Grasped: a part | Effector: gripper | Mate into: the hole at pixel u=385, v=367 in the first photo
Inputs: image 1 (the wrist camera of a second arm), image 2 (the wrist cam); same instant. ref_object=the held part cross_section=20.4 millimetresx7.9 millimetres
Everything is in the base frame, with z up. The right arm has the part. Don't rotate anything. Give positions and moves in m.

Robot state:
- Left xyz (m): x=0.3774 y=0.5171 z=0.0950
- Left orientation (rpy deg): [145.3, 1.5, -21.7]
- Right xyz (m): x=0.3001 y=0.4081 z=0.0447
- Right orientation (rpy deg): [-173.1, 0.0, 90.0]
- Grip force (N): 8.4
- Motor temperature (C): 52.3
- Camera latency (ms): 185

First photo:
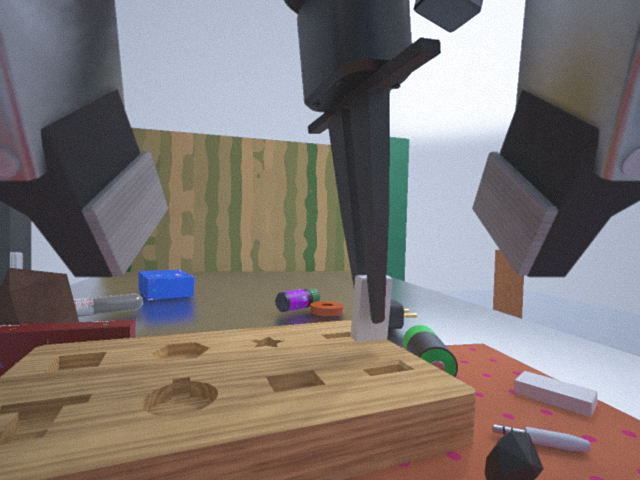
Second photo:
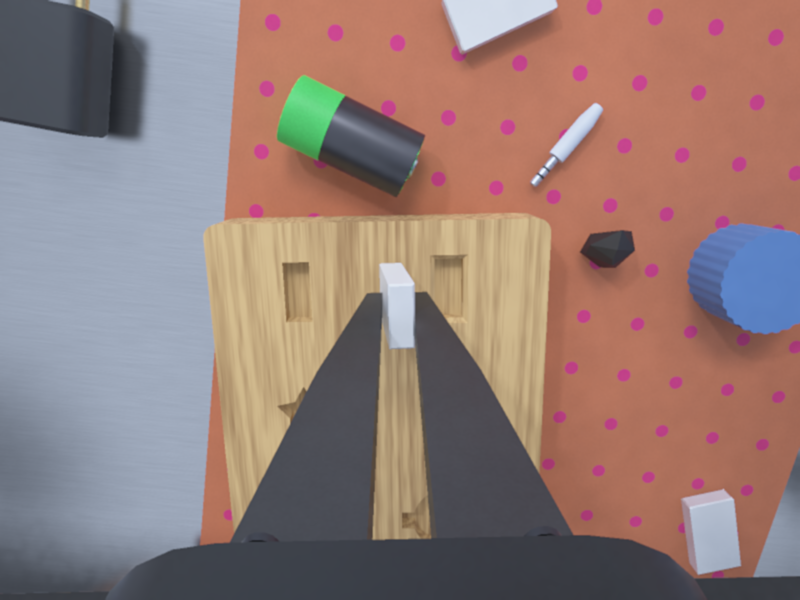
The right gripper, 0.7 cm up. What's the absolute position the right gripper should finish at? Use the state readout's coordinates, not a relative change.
x=0.3001 y=0.4081 z=0.0517
